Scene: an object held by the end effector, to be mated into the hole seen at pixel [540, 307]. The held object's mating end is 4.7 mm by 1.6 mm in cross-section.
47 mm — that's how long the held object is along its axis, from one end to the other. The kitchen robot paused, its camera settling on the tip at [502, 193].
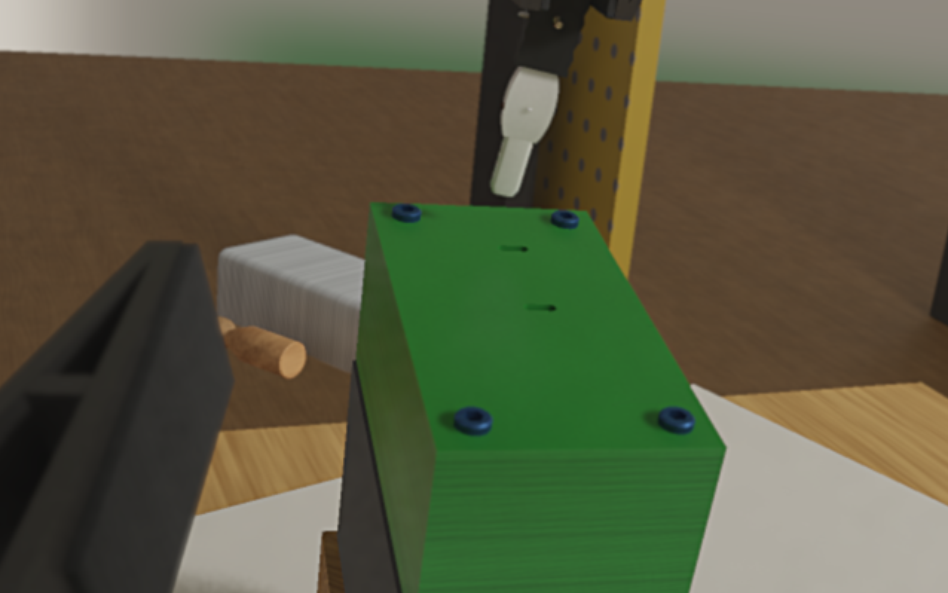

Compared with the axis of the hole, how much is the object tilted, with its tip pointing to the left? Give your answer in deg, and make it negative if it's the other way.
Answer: 8

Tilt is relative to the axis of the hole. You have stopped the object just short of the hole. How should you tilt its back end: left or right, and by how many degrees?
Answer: Left, 8°

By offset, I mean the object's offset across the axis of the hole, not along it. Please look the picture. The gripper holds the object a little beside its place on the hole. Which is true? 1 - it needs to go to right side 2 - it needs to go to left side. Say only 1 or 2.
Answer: 1

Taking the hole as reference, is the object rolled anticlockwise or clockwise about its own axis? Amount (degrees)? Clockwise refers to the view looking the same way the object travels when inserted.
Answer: clockwise, 6°

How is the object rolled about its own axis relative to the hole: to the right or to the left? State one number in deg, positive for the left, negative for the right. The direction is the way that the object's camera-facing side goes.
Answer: 6

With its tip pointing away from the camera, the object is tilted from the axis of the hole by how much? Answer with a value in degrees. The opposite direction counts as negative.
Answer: 2

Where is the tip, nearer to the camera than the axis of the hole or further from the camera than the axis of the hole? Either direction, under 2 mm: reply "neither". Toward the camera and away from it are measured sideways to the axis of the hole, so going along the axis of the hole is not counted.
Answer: further

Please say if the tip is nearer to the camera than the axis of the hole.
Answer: no
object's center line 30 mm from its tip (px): [553, 22]
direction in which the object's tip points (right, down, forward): [-0.29, 0.82, 0.49]
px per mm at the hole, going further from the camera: 3.0
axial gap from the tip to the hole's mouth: 8 mm
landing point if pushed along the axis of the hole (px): [496, 235]
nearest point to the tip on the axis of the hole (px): [547, 262]
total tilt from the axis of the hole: 8°
